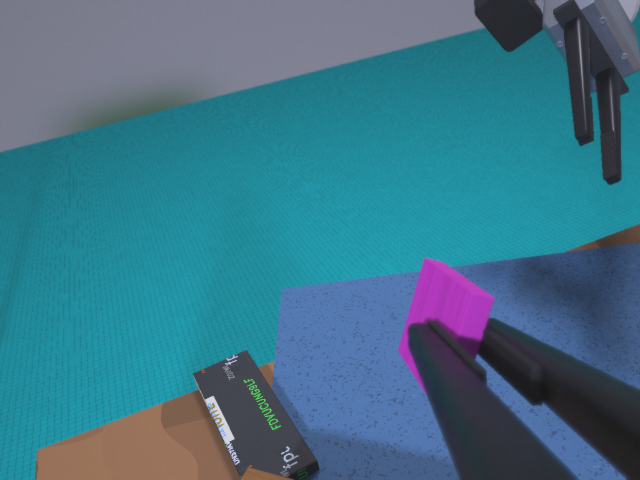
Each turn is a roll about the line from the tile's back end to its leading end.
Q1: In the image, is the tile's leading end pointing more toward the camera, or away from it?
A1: Away
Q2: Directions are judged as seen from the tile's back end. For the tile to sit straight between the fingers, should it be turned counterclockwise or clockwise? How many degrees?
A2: 17.1° counterclockwise
